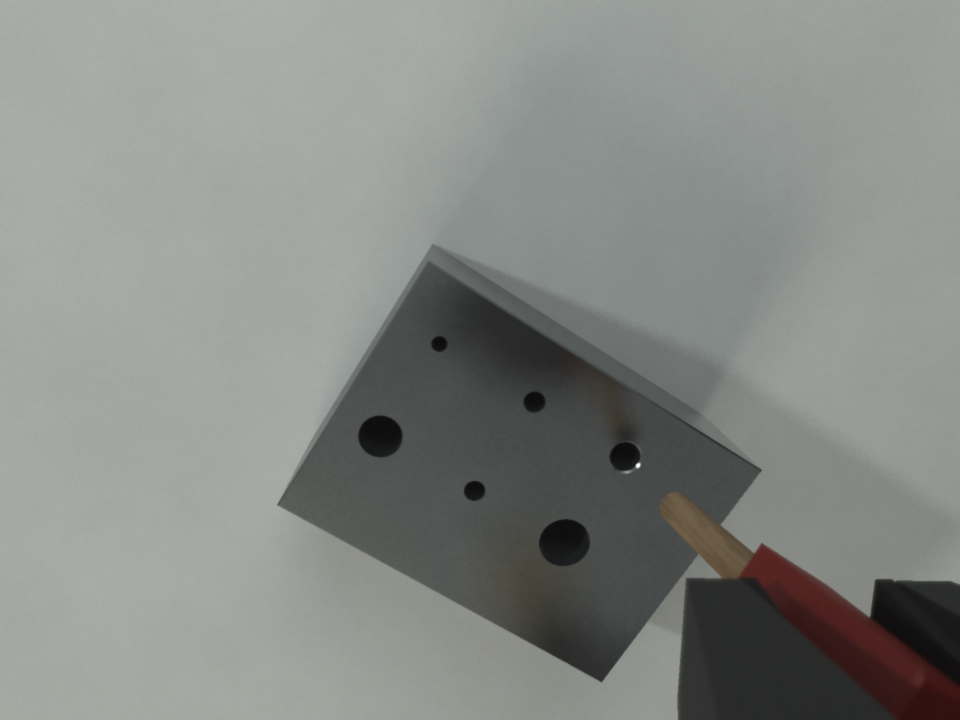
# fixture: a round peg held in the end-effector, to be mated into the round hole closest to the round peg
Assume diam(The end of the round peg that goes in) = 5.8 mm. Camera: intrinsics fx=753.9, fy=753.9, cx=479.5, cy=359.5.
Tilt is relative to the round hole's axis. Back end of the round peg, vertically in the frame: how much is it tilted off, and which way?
9°, up

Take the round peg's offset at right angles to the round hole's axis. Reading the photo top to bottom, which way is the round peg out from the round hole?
Toward the bottom

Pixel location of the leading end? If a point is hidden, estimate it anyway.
(675, 507)

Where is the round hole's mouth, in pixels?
(625, 457)

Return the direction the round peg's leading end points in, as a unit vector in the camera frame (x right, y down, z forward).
[-0.04, -0.08, 1.00]

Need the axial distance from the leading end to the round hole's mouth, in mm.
20.0 mm

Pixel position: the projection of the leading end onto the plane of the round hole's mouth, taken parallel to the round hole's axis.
(647, 467)

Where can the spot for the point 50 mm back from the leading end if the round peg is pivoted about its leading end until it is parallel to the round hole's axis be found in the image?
(796, 682)

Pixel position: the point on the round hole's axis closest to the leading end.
(650, 496)
